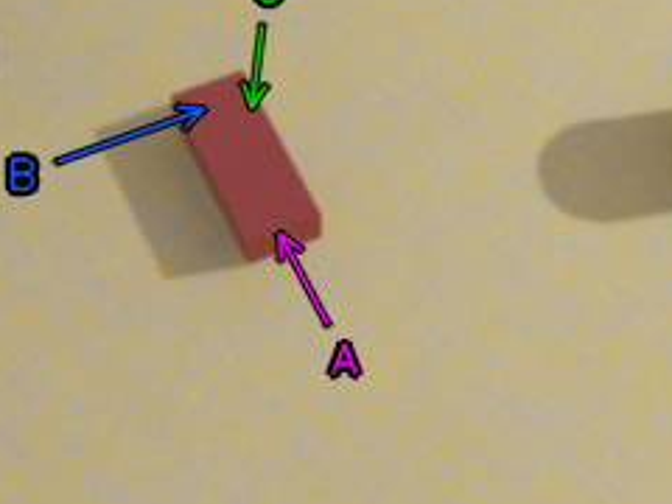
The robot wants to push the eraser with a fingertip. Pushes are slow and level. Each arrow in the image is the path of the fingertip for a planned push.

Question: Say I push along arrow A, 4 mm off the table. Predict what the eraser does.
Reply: It slides along with almost no turn.
